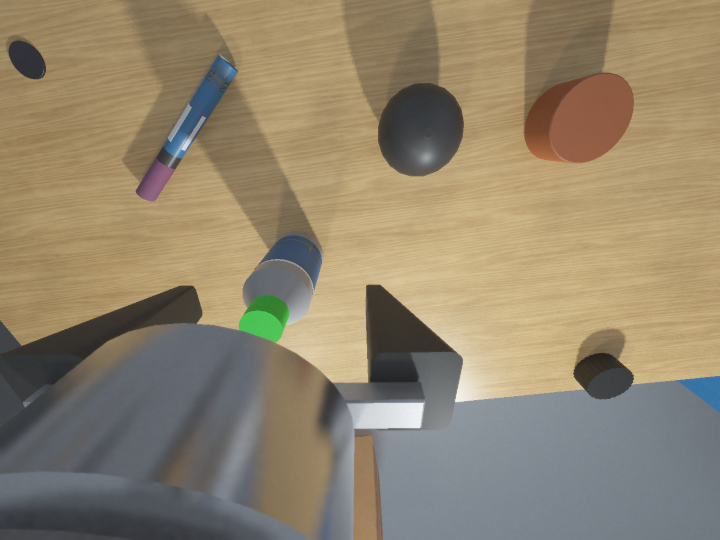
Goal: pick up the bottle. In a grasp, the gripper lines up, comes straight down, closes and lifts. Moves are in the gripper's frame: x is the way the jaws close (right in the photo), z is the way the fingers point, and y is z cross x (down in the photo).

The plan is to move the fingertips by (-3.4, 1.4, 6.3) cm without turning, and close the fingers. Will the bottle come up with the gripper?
No

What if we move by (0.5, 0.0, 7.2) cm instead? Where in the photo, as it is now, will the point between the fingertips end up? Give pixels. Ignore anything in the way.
(317, 240)

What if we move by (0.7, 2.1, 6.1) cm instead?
(321, 277)

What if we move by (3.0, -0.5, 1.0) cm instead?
(356, 277)

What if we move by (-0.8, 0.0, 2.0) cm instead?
(276, 277)
